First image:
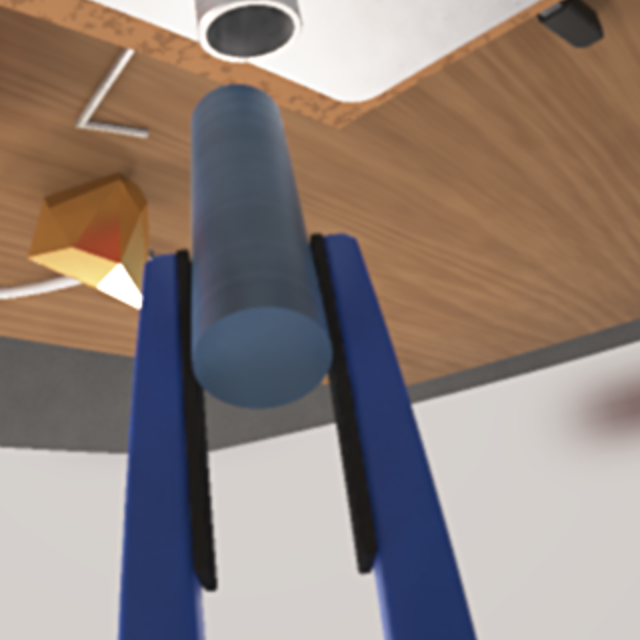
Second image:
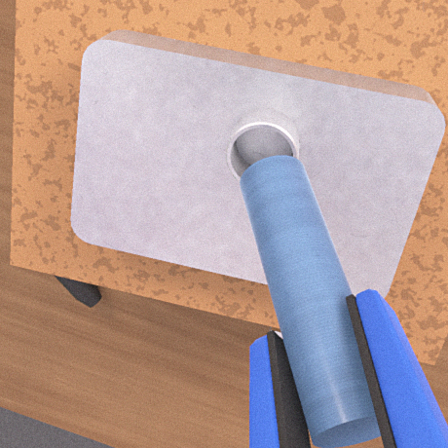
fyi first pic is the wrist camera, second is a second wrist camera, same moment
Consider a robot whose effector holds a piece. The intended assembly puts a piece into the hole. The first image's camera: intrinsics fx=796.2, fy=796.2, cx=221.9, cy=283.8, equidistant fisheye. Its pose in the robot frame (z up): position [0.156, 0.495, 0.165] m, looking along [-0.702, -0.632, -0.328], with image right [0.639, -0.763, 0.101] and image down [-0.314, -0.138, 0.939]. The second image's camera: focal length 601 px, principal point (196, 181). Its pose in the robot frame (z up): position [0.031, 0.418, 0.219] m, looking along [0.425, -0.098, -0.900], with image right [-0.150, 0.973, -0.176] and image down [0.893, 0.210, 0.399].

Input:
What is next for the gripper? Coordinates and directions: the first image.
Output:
Swing the piece's tail end 33 deg further from the camera, pivoting on its tip. Shift the piece 4.2 mm to the right. Then guide it straight in.

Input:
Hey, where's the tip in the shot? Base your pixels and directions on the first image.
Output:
(236, 125)

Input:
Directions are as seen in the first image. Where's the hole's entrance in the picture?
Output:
(250, 32)

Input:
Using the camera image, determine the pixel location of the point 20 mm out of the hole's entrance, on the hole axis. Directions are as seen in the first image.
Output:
(266, 136)

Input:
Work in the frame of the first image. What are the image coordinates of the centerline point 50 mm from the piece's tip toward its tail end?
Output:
(261, 347)

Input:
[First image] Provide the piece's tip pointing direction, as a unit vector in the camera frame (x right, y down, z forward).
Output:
[-0.04, -0.61, 0.79]

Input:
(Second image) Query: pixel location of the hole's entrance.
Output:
(261, 157)

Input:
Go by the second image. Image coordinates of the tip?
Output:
(272, 178)

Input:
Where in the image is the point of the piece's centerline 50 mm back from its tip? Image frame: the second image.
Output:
(352, 419)

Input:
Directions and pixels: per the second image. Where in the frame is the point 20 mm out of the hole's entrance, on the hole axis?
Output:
(253, 192)

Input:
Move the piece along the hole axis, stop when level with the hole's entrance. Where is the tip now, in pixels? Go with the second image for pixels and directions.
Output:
(276, 148)

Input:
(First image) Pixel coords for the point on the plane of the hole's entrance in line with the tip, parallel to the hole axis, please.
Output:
(224, 35)

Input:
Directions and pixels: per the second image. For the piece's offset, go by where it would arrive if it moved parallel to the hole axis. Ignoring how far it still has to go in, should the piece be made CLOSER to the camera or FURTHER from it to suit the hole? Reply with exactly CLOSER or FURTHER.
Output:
FURTHER

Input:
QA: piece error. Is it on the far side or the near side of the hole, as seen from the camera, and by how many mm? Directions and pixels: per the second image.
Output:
Near side, 2.8 mm

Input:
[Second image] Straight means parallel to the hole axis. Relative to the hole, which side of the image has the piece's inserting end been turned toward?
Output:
Left

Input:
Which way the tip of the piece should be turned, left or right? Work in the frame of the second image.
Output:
It should be turned to the right.

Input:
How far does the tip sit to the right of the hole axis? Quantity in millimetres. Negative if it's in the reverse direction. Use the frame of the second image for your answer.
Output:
3.2

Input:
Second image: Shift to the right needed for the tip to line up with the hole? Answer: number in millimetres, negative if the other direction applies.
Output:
-3.2
